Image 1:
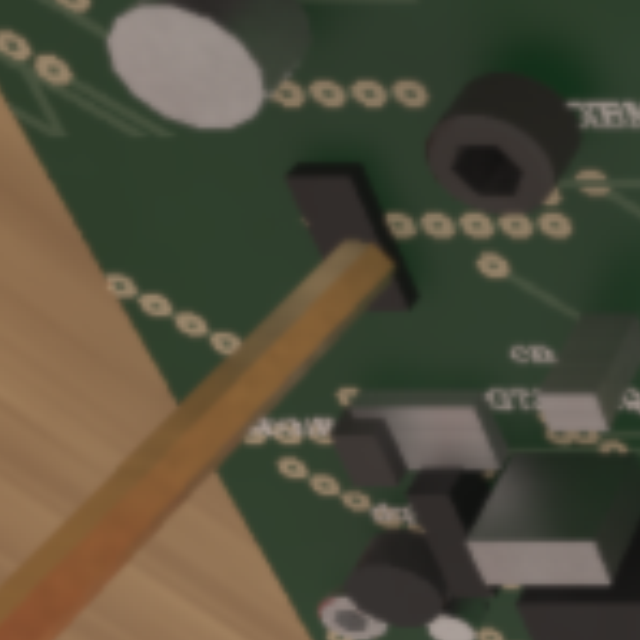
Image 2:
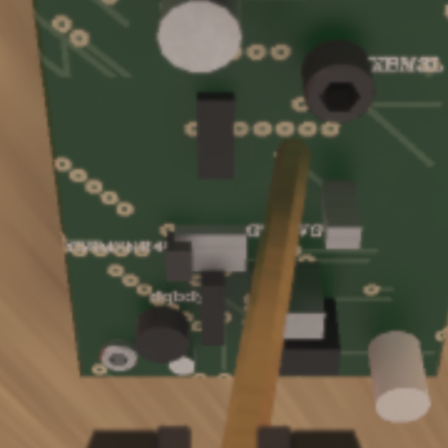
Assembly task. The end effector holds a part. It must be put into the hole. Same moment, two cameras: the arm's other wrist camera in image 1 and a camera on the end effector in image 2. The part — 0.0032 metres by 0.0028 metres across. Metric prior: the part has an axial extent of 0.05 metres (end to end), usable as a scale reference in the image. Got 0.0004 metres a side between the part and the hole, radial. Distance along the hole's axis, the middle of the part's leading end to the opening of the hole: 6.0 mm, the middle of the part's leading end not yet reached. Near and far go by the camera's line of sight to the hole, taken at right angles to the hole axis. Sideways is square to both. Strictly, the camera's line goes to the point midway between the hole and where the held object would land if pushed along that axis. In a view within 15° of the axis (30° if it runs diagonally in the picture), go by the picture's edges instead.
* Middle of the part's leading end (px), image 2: [294, 149]

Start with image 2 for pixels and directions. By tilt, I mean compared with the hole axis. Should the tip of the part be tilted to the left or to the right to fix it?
The tip should be tilted to the left.

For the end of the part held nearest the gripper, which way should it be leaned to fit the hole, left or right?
right

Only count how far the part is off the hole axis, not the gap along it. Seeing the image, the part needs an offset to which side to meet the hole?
The right

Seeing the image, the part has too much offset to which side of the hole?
The left
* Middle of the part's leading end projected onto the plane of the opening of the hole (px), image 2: [291, 111]

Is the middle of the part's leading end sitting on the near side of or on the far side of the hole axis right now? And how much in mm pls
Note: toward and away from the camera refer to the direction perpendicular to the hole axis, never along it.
1 mm to the far side

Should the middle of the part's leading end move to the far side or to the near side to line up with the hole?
Near side
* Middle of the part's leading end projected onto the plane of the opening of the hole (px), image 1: [415, 195]

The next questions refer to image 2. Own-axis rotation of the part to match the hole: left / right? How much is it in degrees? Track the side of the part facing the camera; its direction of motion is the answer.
0 degrees
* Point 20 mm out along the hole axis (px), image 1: [326, 406]
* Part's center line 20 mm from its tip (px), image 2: [268, 300]
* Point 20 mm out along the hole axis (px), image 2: [359, 234]
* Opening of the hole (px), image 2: [339, 96]
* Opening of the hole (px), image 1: [487, 170]
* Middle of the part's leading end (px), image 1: [369, 259]
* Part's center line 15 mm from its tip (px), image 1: [189, 445]

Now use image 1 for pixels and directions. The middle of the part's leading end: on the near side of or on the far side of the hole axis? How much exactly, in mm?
4 mm to the far side

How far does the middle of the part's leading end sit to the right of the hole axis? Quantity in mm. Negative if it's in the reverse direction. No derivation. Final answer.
-2

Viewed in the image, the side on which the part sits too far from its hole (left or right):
Left
